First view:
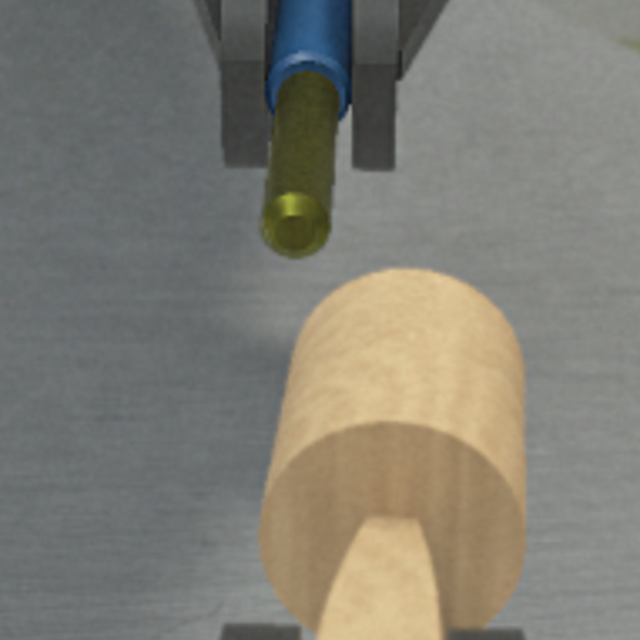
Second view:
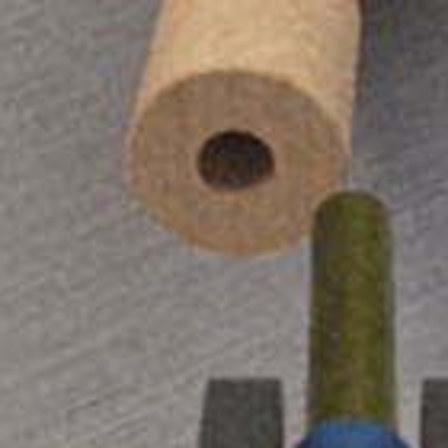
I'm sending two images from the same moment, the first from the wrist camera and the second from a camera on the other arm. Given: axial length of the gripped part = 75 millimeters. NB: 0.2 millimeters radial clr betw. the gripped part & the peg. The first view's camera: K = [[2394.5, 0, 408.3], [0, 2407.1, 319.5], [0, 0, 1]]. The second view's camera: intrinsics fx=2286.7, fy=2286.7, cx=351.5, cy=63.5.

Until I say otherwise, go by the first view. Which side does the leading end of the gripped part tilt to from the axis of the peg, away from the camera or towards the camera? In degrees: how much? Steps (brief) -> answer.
If it were straight, the gripped part would be seen about 28° from end-on
It's seen about 25° from end-on
Its back end leans 28 - 25 = 3° towards the camera, so its leading end points away from the camera
Final answer: Away, 3°
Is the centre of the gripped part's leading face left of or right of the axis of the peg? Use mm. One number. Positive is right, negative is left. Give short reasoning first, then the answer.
Leading end at (407, 375), peg at (294, 233)
Gap along the axis ≈ 15.6 mm
Pushed straight on, it lands at (407, 284)
Its miss has a component of 115.2 px right
Scale that way ≈ 12.6 px/mm
Offset = 115.2 / 12.6 = 9.1 mm
Final answer: 9.1
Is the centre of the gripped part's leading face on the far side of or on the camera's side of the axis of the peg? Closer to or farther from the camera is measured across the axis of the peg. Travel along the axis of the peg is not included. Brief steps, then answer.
The first view: leading end at (407, 375), peg at (294, 233)
The second view: leading end at (235, 164), peg at (351, 216)
Let g be the gap along the axis, d the offset away from the first view's camera, and s the offset to the right in the first view
s ≈ 9.1 mm
In the first view it looks 9.6 mm out along the axis: 0.41 g + 0.91 d - 0.05 s = 9.6
In the second view it looks 4.0 mm out along the axis: 0.49 g - 0.87 d - 0.03 s = 4.0
Solving: g = 15.7 mm, d = 4.0 mm
Final answer: Far side
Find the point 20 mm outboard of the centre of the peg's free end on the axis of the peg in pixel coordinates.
(283, 348)
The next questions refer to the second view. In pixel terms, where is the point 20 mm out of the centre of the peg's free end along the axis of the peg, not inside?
(351, 90)
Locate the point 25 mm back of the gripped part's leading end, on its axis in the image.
(260, 18)
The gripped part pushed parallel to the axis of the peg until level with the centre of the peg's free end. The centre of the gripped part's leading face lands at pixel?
(225, 268)
